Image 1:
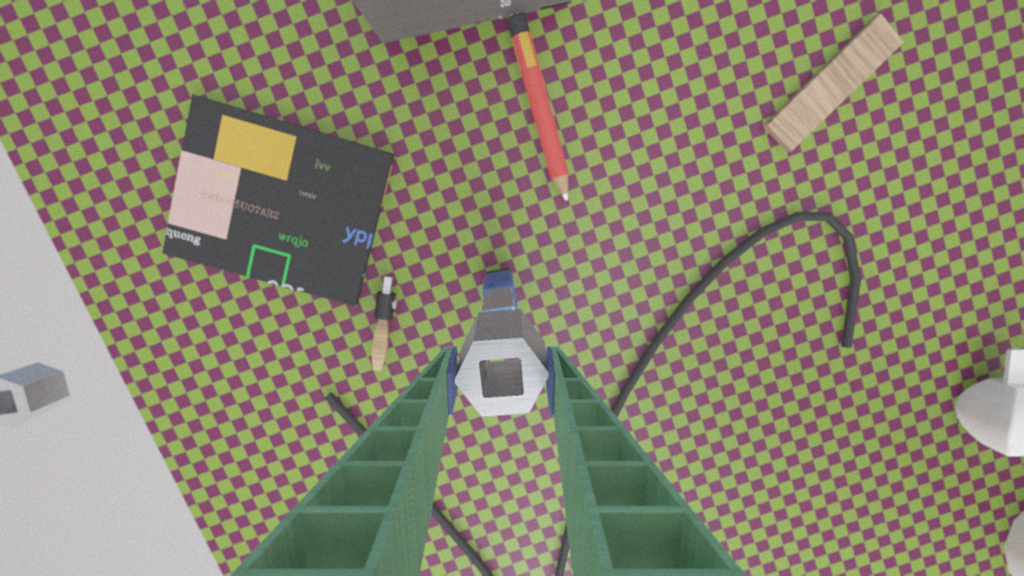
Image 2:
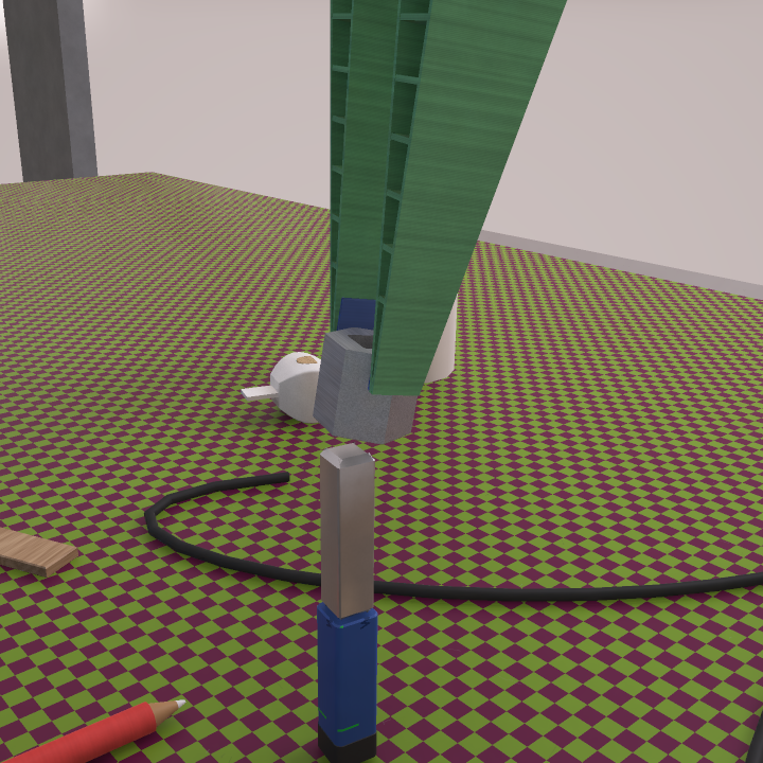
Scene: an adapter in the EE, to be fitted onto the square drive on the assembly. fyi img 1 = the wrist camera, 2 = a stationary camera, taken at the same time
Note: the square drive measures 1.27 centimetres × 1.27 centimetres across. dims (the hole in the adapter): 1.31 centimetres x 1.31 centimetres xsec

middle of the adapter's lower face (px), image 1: (503, 343)
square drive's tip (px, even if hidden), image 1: (500, 326)
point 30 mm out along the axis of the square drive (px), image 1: (500, 347)
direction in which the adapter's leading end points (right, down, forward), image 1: [0.00, -0.30, 0.95]
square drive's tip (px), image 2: (347, 450)
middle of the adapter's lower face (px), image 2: (361, 425)
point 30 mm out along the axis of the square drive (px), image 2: (347, 355)
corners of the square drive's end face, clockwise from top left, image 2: (323, 448), (354, 441), (371, 453), (340, 460)
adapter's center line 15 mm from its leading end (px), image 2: (369, 378)
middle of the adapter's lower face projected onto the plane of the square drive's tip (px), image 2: (361, 447)
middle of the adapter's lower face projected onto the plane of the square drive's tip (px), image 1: (502, 338)

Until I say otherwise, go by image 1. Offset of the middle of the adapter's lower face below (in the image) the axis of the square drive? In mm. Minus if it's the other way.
4.9

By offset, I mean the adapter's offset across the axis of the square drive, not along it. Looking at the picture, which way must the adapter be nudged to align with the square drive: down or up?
Up

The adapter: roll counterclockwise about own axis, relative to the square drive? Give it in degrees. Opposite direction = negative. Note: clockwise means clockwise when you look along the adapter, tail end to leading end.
-4

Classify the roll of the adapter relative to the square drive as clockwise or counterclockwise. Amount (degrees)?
clockwise, 4°

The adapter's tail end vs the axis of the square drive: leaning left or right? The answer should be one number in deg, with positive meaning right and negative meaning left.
-1

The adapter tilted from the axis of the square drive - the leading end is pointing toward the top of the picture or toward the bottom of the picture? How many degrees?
up, 9°

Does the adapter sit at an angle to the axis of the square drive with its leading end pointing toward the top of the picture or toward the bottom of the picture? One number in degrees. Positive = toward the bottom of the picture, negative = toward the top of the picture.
-9
